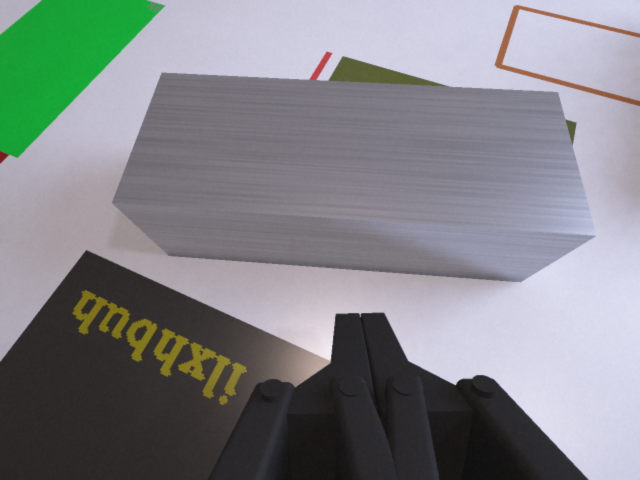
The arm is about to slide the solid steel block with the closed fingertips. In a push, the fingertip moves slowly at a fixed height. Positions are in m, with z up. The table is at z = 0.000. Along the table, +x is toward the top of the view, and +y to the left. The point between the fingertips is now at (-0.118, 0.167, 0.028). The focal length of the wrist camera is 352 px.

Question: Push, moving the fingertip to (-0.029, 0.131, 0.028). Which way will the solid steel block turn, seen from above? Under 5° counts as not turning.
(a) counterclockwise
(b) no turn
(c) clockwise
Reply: a
